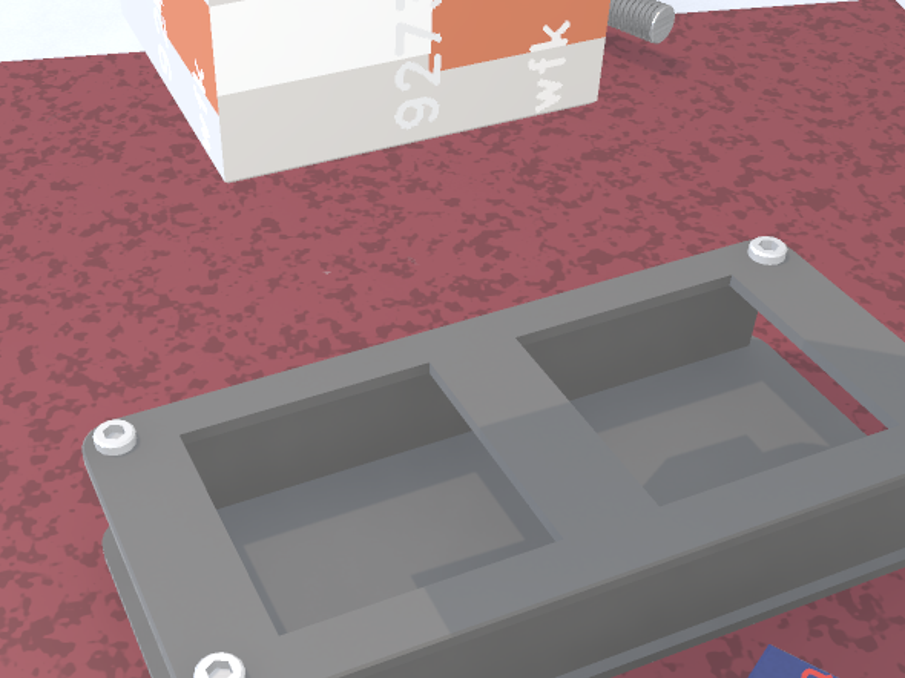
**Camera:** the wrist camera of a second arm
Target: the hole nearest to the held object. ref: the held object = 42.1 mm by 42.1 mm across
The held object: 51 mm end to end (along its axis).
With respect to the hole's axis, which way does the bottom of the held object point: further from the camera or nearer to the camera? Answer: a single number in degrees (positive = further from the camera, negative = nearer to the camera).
0
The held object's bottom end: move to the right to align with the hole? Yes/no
yes
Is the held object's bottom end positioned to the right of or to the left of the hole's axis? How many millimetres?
left, 2 mm
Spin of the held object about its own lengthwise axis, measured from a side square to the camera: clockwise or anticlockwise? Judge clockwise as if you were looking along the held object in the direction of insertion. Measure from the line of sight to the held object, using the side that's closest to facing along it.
anticlockwise
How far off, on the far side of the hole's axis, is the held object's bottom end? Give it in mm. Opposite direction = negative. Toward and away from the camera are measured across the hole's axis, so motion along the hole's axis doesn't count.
3
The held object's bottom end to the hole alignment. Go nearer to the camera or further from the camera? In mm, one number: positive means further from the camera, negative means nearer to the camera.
-3
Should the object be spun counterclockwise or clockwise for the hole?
Counterclockwise
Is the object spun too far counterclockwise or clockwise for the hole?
Clockwise
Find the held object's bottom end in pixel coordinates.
(344, 58)
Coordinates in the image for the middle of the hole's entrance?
(362, 484)
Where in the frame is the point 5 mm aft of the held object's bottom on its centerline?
(343, 16)
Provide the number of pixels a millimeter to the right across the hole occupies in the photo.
6.7
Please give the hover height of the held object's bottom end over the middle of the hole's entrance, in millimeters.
66 mm
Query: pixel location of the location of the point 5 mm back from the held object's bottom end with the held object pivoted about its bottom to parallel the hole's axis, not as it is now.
(343, 16)
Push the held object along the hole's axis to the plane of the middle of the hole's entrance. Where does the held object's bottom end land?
(350, 469)
